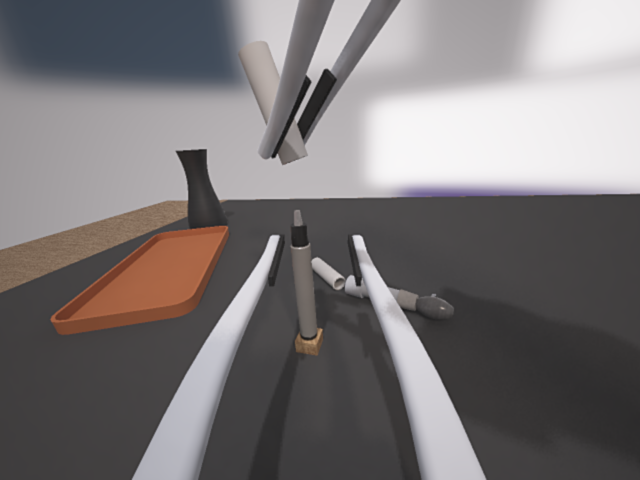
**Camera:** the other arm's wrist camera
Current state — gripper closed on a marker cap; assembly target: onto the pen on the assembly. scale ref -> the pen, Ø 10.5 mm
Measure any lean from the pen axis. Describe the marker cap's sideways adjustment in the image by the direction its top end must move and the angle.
Right, 16°
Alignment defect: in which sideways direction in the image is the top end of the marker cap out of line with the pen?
Left
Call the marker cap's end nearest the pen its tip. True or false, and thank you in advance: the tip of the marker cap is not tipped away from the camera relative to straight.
True
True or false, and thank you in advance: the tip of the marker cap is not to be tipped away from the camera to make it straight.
False
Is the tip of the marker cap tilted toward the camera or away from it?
toward
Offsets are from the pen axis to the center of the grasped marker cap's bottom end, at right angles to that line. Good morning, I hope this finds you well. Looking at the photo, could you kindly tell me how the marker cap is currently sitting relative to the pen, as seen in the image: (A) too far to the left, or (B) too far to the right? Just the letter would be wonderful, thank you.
B
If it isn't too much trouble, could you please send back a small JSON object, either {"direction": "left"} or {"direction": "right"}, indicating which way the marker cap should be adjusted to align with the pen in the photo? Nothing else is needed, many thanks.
{"direction": "left"}
